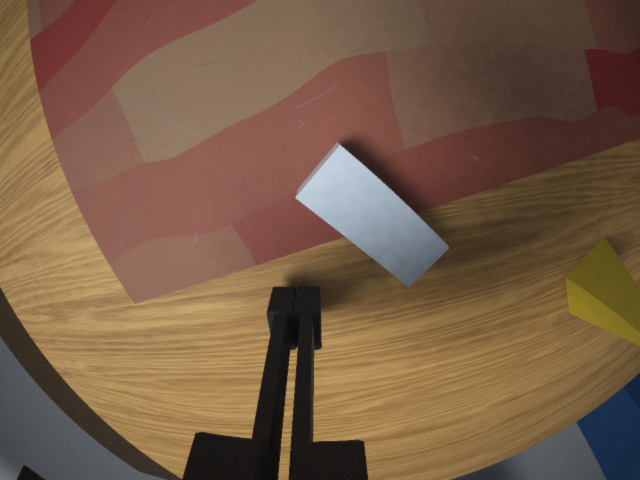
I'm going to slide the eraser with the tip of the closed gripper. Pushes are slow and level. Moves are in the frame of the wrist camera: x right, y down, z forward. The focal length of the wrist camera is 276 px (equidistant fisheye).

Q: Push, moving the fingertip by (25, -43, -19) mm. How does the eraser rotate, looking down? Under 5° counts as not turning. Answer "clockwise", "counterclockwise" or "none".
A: clockwise

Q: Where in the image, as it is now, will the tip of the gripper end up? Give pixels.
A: (370, 187)

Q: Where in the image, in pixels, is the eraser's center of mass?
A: (376, 218)

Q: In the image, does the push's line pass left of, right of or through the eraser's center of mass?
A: Left of it

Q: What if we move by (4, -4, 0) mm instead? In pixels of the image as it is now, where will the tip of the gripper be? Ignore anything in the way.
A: (308, 295)
